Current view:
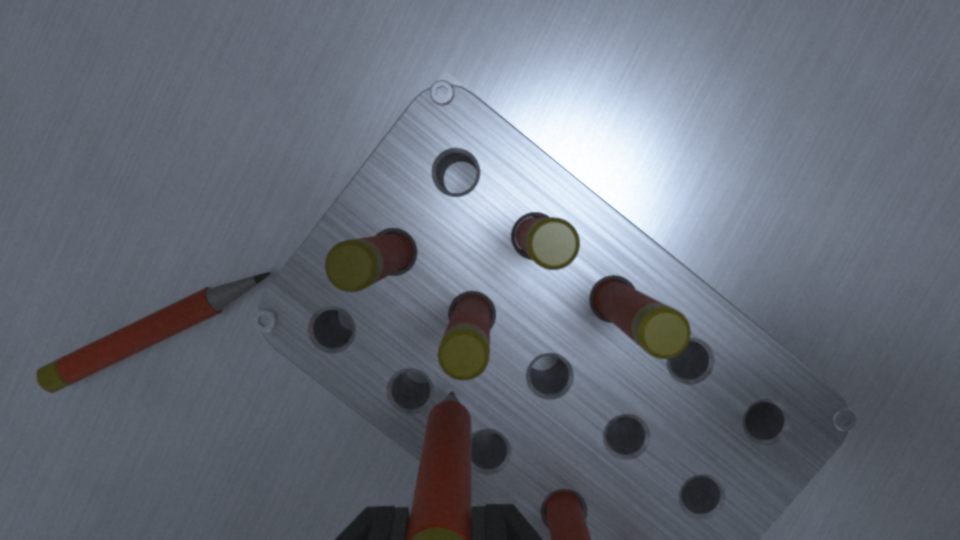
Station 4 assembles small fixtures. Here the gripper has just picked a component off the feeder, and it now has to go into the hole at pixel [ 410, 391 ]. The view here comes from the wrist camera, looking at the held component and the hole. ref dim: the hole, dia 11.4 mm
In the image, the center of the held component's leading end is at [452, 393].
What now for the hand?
Tilt the component's back end 3 deg to the left and 2 deg nearer to the camera, pivoting on its leading end. Move the component 11.2 mm to the left and 6.3 mm further from the camera. Then guide it straight in.
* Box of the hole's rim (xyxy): [390, 371, 430, 410]
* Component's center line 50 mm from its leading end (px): [445, 469]
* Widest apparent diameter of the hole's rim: 39 px
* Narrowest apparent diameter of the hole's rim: 38 px
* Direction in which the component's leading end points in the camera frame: [-0.02, -0.14, 0.99]
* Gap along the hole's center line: 10.5 mm
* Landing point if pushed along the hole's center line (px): [454, 383]
